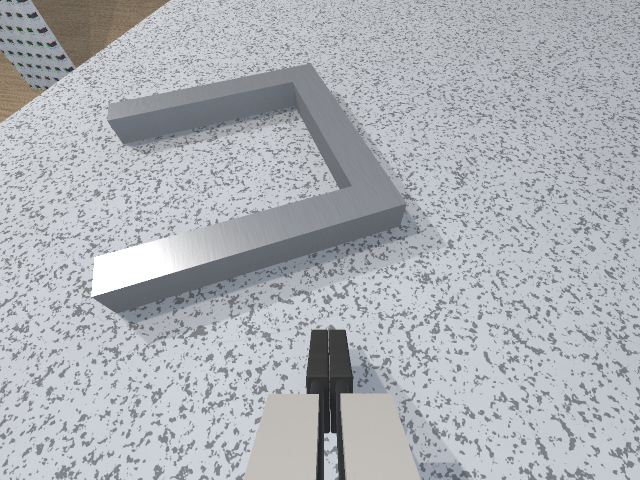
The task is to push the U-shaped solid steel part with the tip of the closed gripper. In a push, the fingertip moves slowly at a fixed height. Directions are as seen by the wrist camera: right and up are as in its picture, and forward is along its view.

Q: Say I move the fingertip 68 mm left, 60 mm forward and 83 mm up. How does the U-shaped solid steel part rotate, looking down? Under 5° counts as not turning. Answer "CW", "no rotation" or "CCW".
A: CW
